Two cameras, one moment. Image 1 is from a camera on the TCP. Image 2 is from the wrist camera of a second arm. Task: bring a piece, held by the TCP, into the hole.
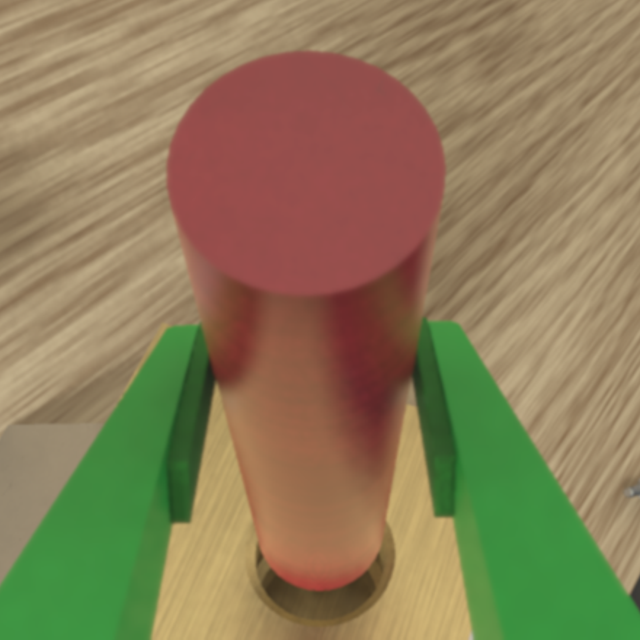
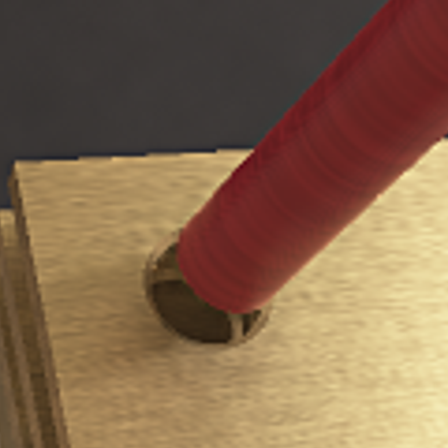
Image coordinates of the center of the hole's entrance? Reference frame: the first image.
(320, 552)
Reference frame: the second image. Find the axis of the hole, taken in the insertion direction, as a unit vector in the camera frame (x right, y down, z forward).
[-0.33, 0.31, 0.89]
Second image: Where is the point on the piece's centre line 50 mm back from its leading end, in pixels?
(408, 78)
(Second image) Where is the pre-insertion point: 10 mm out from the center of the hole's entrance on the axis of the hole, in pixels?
(227, 259)
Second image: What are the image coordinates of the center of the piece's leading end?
(227, 262)
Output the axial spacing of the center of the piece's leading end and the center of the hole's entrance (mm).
9 mm
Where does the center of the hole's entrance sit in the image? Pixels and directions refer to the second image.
(209, 286)
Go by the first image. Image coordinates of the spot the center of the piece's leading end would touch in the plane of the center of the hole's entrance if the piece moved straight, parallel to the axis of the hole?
(319, 553)
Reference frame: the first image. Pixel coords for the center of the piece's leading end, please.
(320, 524)
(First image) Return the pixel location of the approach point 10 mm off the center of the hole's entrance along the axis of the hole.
(322, 520)
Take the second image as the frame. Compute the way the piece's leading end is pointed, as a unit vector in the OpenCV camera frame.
[-0.50, 0.37, 0.78]
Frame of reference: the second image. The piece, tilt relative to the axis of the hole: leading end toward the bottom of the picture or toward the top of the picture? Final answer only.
Down
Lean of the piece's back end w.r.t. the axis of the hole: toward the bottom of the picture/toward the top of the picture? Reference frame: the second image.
Up
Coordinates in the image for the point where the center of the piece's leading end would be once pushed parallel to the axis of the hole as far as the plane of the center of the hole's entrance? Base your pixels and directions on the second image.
(211, 287)
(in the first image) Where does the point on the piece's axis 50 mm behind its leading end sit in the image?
(316, 407)
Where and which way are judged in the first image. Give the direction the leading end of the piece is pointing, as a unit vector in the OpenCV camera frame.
[-0.03, 0.46, 0.89]
